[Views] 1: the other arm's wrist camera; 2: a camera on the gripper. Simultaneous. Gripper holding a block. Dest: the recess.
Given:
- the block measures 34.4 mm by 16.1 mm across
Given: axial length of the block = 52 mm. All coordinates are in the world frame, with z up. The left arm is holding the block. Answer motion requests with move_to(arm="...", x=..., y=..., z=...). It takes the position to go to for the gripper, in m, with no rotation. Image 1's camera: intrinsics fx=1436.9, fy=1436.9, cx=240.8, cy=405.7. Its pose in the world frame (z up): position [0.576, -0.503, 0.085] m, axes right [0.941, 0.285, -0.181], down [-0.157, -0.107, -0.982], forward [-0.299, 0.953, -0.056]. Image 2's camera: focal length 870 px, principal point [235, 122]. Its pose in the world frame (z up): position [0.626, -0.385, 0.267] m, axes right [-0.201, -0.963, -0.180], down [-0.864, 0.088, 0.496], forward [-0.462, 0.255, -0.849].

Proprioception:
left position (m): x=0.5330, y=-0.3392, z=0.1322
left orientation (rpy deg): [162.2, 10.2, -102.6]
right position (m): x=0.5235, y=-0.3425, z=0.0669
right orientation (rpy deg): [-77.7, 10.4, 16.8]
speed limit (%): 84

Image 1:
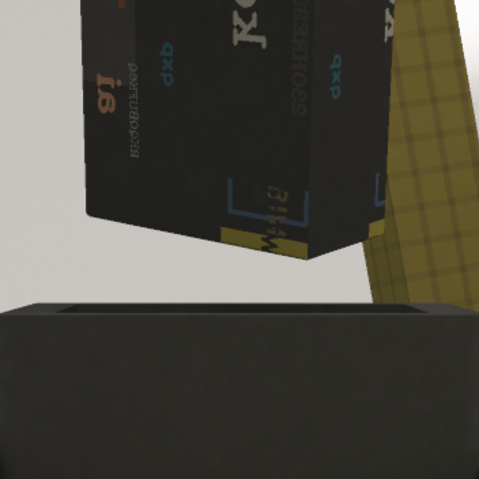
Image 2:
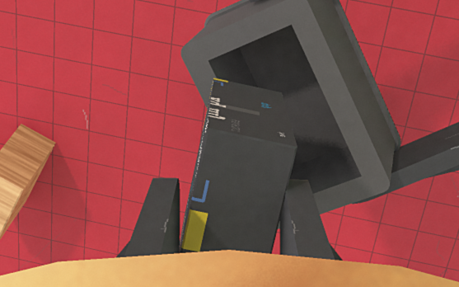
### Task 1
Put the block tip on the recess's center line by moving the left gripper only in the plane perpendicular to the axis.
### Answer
move_to(arm="left", x=0.5377, y=-0.3511, z=0.1313)
